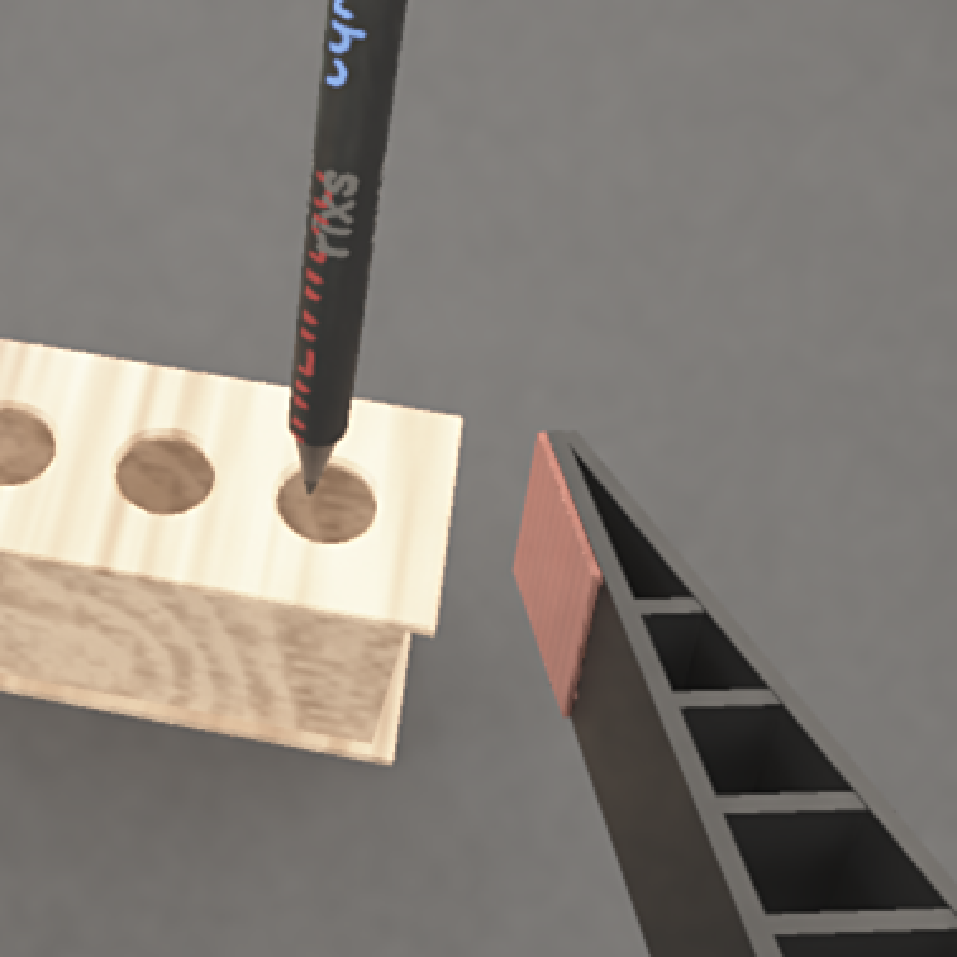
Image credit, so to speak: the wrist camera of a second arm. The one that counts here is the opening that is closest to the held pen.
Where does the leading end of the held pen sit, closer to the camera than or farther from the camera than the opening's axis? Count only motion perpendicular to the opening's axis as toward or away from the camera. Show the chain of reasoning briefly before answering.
Lower end at [309, 492], opening at [327, 499]
Gap along the axis ≈ 10.3 mm
Pushed straight in, it lands at [301, 536]
Its miss has a component of 41.6 px closer to the camera
Scale that way ≈ 5.86 px/mm
Offset = 41.6 / 5.86 = 7.1 mm
Answer: closer
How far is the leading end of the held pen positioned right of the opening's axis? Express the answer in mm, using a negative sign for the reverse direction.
-2.5
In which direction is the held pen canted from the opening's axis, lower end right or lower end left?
right
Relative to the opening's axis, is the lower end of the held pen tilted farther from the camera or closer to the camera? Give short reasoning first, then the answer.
If it were straight, the held pen would be seen about 37° from end-on
It's seen about 41° from end-on
Its tail end leans 41 - 37 = 4° farther from the camera, so its lower end points closer to the camera
Answer: closer
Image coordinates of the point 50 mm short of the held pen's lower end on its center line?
[344, 196]
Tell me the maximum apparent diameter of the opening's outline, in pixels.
101 px
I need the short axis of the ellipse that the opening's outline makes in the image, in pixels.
81 px
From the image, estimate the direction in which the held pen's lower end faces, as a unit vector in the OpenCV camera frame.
[0.03, 0.61, 0.79]
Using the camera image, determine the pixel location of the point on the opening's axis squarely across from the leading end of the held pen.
[336, 454]
